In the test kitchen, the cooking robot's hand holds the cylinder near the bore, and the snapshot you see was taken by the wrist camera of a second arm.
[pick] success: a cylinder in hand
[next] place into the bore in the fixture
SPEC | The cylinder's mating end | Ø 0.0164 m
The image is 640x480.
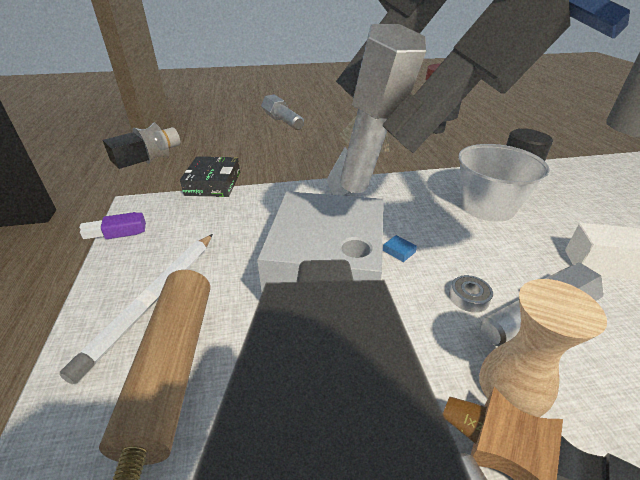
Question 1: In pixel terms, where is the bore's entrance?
(356, 247)
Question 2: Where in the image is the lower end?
(353, 185)
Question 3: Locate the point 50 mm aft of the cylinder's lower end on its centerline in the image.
(376, 106)
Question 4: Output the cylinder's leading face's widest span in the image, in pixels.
22 px
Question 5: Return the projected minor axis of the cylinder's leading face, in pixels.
14 px
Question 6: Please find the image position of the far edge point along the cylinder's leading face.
(354, 178)
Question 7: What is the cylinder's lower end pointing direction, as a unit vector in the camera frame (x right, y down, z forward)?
[-0.15, 0.62, 0.77]
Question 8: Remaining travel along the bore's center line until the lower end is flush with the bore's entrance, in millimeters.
29 mm
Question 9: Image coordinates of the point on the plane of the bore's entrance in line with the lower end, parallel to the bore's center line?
(350, 227)
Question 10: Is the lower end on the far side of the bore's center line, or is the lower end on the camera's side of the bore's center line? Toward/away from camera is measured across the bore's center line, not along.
Far side
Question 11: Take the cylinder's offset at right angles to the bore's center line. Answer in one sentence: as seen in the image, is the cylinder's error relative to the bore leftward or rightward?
Its error is leftward.
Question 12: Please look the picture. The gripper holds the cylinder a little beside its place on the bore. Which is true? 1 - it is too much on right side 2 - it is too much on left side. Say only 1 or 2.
2
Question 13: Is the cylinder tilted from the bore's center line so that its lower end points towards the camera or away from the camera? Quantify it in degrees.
Away, 12°
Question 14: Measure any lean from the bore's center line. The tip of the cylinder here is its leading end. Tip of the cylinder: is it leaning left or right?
Left.
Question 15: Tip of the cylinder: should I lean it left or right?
Right.
